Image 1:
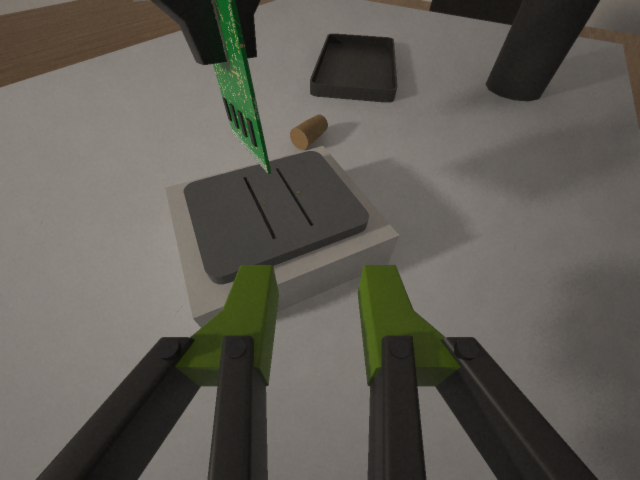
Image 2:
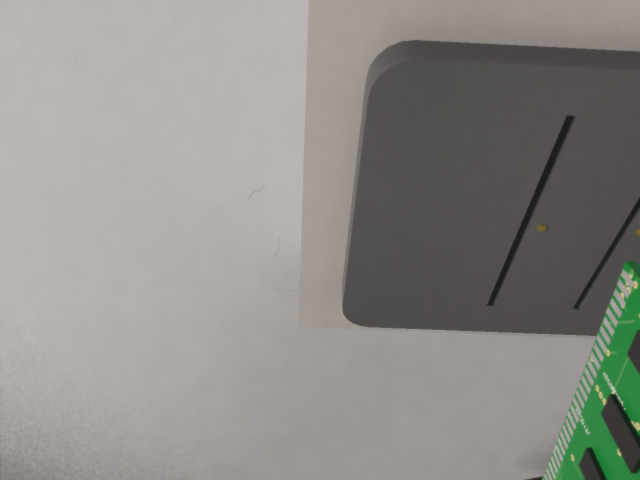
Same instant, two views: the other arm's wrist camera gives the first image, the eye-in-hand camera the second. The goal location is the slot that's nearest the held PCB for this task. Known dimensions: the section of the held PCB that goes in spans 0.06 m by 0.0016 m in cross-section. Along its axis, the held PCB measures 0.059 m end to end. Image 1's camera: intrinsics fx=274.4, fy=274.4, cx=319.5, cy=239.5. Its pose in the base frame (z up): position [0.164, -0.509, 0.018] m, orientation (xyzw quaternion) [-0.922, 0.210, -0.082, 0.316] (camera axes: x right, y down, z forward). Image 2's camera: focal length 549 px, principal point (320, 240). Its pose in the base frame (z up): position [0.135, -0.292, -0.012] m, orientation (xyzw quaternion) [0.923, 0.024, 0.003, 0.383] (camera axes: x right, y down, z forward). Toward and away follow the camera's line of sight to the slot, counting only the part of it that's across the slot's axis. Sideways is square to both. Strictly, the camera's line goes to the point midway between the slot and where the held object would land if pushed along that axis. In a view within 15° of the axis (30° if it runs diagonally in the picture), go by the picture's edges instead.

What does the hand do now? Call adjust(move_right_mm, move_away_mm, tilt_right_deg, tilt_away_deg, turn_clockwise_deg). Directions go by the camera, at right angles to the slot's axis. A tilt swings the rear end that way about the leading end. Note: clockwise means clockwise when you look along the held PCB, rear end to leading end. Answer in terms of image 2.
adjust(0.7, -3.0, -5, 10, 3)
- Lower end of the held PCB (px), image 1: (249, 150)
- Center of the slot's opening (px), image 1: (258, 205)
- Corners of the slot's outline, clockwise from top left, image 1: (243, 177), (246, 177), (276, 237), (272, 239)
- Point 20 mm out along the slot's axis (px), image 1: (252, 180)
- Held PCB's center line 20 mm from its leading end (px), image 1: (238, 109)
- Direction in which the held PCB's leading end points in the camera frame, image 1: [0.07, 0.74, 0.66]
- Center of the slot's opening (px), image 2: (524, 226)
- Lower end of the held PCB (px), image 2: (579, 389)
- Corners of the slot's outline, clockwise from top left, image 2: (566, 116), (577, 117), (495, 305), (486, 305)
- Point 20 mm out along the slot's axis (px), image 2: (548, 291)
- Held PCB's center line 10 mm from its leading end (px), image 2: (602, 435)
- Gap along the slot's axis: 41 mm
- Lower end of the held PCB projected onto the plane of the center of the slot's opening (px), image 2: (524, 235)
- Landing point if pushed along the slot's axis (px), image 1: (261, 207)
